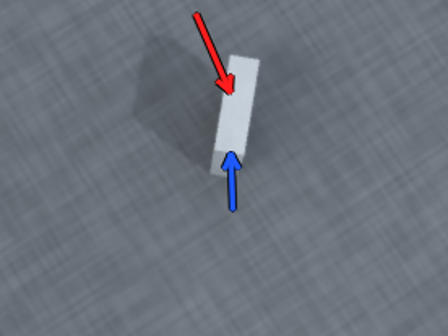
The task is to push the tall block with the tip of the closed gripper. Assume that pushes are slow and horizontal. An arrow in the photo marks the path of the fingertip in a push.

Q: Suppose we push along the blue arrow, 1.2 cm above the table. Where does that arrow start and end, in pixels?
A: From [232, 208] to [231, 154]

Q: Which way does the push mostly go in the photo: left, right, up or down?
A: up

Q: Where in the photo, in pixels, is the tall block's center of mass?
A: [233, 120]

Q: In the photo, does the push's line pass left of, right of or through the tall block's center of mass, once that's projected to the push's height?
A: Through it

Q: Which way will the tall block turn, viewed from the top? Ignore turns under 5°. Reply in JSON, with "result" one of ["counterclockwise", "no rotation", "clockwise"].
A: {"result": "no rotation"}
